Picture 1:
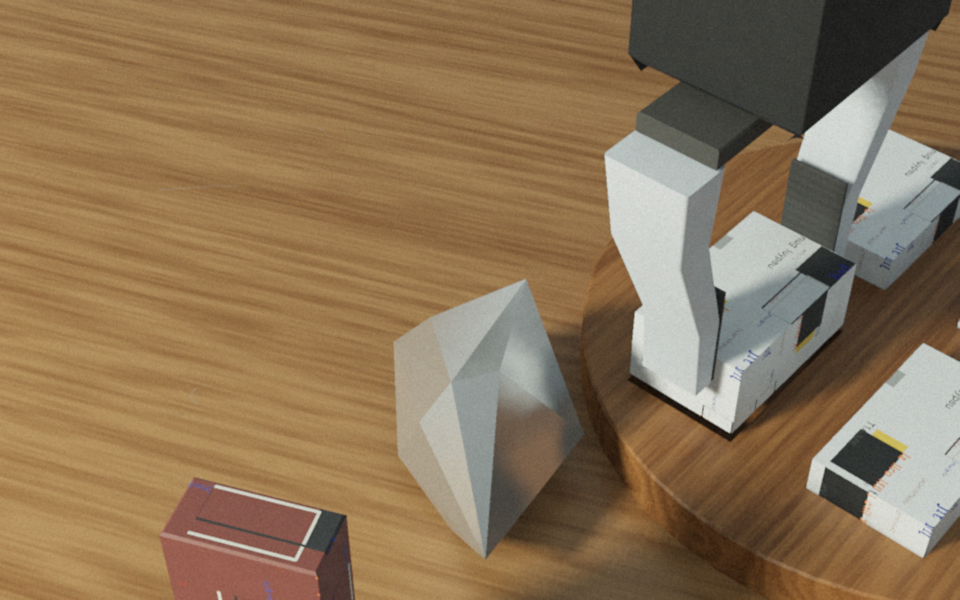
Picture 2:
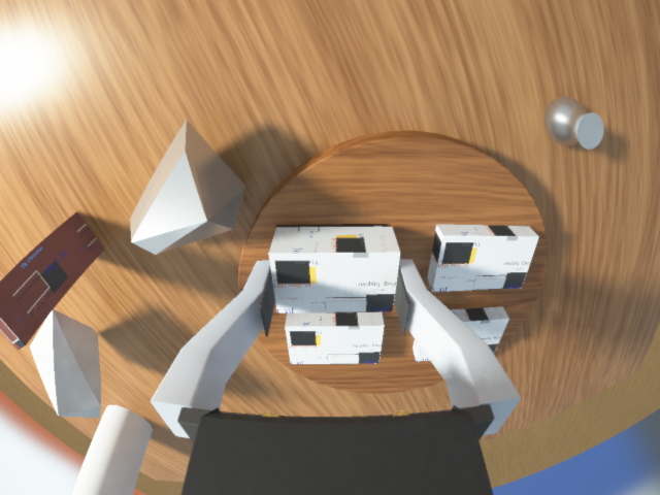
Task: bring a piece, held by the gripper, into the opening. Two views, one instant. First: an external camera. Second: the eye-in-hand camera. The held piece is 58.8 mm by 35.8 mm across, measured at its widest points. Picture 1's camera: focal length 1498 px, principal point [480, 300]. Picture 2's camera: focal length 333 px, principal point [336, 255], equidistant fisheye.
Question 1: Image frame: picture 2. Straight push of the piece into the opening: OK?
Yes. It's lined up and straight, so guide it straight in.
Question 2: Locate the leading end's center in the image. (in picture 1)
[738, 348]
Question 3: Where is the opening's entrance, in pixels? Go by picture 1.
[736, 355]
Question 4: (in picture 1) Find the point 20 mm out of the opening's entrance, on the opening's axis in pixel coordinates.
[744, 306]
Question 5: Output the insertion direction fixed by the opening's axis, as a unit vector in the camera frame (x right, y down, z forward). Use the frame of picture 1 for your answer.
[0.00, 0.73, 0.68]
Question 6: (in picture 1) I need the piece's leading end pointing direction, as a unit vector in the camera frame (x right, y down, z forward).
[0.00, 0.73, 0.68]
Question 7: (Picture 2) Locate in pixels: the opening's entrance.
[333, 254]
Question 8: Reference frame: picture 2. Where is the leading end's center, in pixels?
[334, 256]
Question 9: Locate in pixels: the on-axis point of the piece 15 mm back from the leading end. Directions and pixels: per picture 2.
[334, 273]
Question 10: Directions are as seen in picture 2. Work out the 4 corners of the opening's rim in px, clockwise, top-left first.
[275, 224], [391, 223], [386, 280], [282, 281]
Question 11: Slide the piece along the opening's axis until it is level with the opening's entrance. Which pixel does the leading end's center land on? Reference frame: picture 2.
[334, 254]
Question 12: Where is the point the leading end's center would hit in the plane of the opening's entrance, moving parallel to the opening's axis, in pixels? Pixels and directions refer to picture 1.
[737, 354]
